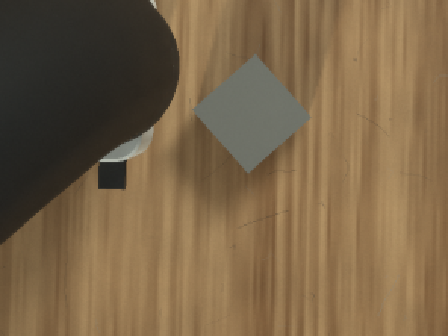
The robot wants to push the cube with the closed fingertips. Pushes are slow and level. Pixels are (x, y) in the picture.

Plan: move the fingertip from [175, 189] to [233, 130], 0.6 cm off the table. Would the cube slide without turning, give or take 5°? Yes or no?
Yes
